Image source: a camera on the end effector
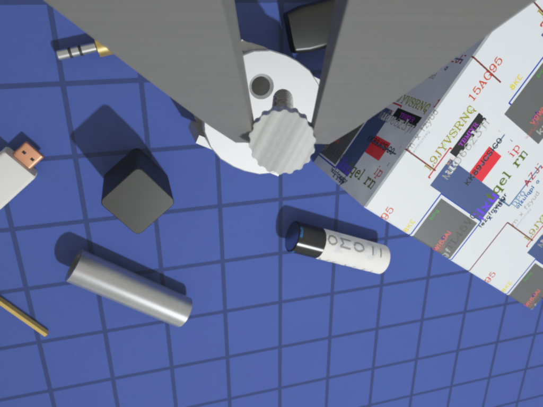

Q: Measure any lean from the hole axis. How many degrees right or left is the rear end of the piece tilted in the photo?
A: 17.1° left.
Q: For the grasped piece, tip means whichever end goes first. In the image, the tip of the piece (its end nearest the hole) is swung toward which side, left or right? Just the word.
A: right
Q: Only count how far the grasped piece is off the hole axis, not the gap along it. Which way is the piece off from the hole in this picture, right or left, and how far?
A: Right, 0.7 mm
